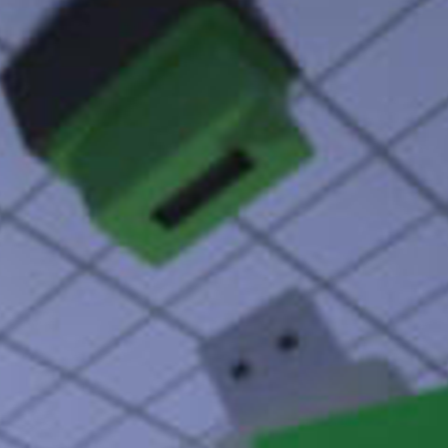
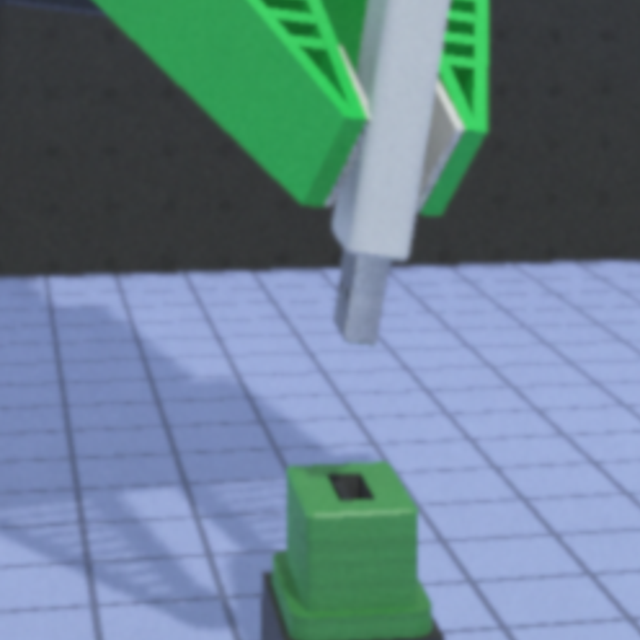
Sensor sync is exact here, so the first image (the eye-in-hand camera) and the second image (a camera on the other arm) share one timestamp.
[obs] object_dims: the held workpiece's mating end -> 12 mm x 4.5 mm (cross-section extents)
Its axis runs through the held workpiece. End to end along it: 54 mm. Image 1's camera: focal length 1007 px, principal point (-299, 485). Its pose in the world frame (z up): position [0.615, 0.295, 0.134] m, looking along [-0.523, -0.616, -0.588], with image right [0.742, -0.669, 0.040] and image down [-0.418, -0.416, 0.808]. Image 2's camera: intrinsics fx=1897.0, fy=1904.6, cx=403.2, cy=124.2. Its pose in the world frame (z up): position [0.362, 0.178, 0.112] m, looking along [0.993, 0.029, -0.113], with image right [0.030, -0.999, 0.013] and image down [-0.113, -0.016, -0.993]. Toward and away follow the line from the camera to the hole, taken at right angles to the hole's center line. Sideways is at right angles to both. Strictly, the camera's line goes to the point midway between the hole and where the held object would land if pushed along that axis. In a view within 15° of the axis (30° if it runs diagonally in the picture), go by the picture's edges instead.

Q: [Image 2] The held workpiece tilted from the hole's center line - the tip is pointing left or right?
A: Left
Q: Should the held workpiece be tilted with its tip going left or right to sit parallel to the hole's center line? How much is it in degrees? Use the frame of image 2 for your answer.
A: Right, 8 degrees
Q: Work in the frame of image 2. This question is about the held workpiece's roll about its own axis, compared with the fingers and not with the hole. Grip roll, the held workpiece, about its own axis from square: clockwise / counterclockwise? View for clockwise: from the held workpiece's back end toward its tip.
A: Clockwise
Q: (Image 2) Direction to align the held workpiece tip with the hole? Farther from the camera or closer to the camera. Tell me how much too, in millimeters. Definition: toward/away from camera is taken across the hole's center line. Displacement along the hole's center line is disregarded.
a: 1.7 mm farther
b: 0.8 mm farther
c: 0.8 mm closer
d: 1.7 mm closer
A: a
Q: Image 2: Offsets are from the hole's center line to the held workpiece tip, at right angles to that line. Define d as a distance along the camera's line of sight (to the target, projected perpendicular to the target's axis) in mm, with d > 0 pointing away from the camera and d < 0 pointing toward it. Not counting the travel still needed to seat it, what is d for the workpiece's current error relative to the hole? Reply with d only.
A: -1.7
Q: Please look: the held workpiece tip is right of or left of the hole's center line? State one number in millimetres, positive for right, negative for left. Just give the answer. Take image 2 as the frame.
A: 0.3
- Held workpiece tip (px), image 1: (251, 322)
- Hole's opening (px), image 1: (201, 190)
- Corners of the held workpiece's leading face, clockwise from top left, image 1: (192, 346), (294, 282), (312, 296), (211, 357)
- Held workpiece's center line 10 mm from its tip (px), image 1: (290, 394)
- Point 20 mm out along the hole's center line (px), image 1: (260, 304)
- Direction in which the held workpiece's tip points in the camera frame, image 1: [-0.15, -0.85, 0.50]
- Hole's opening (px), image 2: (350, 486)
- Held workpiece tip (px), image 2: (354, 333)
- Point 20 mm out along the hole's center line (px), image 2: (351, 340)
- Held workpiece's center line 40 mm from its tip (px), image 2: (402, 36)
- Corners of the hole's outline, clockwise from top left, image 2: (325, 473), (361, 472), (376, 499), (339, 501)
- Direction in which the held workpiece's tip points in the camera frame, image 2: [-0.16, 0.98, 0.10]
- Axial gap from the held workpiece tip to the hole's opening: 21.3 mm
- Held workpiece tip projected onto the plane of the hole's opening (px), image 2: (352, 490)
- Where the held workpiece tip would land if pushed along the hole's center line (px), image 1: (189, 200)
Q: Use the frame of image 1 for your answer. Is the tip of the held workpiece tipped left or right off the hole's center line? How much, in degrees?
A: Left, 1 degree
